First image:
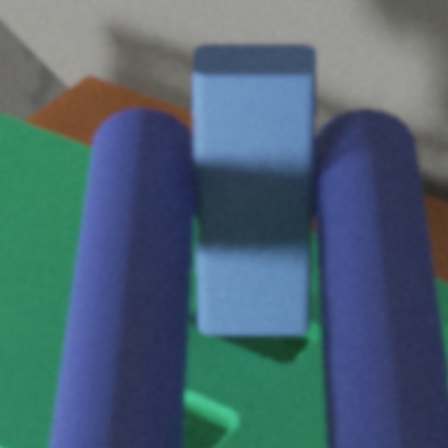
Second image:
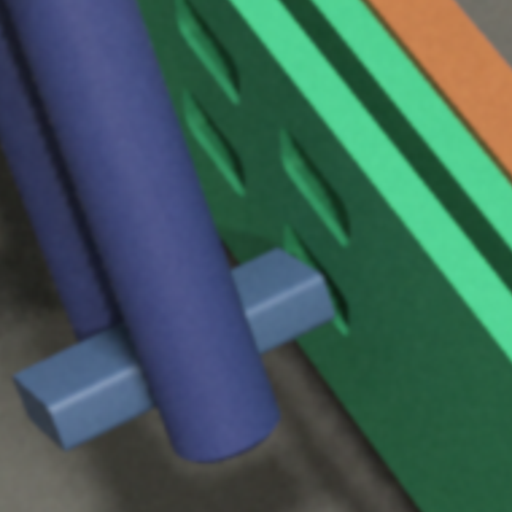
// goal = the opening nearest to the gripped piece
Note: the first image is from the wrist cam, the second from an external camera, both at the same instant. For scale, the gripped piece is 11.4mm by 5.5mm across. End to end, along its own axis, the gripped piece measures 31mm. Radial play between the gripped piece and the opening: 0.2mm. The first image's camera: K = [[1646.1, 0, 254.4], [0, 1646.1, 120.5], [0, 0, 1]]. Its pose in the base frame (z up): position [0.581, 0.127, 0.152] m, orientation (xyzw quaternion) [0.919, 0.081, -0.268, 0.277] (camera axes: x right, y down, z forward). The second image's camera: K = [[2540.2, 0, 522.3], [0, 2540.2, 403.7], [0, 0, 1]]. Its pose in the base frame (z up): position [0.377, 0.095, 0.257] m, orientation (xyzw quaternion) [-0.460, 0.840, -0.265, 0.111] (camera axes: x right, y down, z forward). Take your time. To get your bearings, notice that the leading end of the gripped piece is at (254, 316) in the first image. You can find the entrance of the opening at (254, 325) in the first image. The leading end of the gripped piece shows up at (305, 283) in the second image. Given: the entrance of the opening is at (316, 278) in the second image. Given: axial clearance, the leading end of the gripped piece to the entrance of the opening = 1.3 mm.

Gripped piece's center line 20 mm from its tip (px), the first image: (254, 155)
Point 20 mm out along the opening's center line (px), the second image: (146, 361)
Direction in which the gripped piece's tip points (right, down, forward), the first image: [0.00, 0.83, 0.55]
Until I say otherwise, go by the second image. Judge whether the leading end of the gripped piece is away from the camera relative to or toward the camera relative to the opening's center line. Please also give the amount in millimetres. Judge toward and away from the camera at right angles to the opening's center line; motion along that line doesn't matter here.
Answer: 0.0 mm
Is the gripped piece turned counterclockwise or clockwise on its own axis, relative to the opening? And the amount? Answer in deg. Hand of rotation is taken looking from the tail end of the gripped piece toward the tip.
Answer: 33° counterclockwise
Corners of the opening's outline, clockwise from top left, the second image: (286, 222), (346, 301), (346, 335), (287, 256)
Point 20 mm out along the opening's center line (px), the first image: (254, 166)
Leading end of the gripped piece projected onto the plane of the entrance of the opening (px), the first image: (254, 325)
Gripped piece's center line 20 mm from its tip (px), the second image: (134, 366)
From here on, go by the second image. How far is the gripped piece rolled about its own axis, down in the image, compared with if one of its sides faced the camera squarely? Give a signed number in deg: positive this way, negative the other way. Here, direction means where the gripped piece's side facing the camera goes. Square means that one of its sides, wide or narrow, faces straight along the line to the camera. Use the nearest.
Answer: 25
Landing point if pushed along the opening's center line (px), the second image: (316, 278)
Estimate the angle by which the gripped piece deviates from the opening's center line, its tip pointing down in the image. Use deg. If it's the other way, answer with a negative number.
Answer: 0
